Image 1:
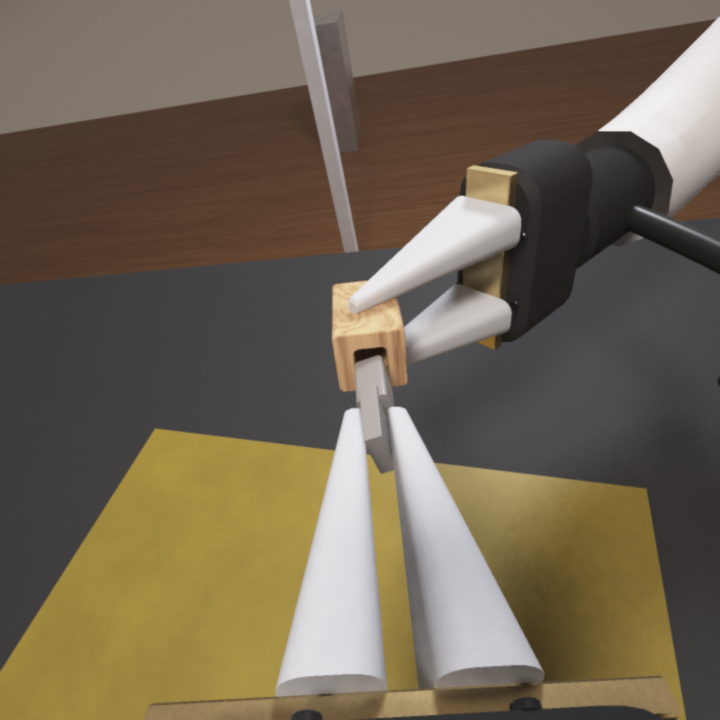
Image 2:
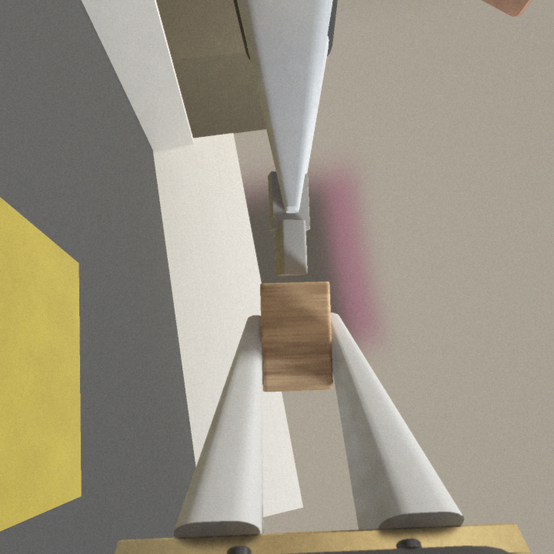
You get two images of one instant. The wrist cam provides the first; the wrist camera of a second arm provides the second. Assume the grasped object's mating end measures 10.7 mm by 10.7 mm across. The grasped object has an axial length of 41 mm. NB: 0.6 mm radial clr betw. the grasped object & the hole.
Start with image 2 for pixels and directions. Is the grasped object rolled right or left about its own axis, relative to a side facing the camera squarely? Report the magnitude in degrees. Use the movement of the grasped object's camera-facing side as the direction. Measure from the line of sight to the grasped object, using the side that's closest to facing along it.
19° right
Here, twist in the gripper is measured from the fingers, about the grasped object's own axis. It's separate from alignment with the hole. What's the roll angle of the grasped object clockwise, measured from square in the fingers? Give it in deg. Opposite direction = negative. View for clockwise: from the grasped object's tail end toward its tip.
-21
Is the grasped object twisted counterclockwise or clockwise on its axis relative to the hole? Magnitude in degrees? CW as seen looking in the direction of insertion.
15° counterclockwise
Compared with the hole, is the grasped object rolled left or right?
right
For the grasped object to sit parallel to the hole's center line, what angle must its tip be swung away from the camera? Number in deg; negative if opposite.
0
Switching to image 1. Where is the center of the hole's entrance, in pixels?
(371, 362)
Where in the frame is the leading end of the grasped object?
(372, 369)
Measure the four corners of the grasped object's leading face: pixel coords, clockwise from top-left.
(353, 363), (380, 354), (390, 375), (363, 383)
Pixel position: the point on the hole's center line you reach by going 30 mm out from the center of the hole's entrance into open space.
(377, 419)
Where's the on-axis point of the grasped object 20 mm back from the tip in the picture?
(376, 406)
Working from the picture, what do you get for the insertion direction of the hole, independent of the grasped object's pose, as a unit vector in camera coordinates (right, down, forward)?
[-0.05, -0.59, 0.80]
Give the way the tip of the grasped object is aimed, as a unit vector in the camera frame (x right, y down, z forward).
[-0.04, -0.60, 0.80]
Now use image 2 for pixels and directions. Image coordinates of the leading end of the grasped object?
(291, 274)
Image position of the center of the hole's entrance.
(292, 283)
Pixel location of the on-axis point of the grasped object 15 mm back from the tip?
(290, 237)
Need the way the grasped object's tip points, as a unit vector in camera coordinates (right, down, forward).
[0.03, 1.00, -0.06]
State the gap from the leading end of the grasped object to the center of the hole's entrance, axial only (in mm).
4
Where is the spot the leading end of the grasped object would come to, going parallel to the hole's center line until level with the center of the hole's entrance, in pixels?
(291, 283)
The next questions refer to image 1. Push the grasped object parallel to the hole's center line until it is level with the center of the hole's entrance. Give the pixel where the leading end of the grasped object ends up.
(371, 363)
